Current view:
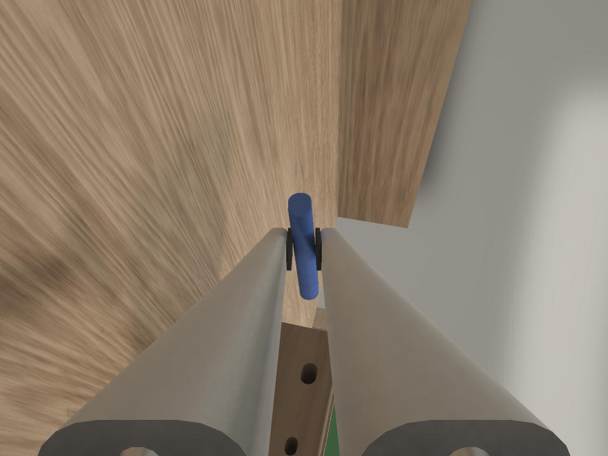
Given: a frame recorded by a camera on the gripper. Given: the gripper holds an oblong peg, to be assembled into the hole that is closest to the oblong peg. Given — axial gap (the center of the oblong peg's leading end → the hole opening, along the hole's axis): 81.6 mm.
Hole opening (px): (309, 373)
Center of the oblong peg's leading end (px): (309, 288)
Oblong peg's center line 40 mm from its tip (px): (301, 221)
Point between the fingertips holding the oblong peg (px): (303, 240)
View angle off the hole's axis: 26 deg
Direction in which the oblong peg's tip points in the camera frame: [0.07, 0.68, 0.73]
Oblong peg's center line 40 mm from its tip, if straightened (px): (310, 218)
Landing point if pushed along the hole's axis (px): (308, 378)
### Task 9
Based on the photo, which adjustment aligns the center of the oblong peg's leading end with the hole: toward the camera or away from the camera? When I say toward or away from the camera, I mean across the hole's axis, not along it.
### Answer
Away
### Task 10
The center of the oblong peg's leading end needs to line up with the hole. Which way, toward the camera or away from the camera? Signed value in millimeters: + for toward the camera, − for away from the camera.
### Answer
-3.0
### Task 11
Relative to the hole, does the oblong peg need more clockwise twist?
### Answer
Yes.
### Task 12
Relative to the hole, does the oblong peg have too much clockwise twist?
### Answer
No.
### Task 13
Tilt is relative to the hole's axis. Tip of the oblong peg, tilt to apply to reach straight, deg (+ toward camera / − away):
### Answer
2°
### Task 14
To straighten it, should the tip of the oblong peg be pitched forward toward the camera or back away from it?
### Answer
The tip should be pitched forward toward the camera.
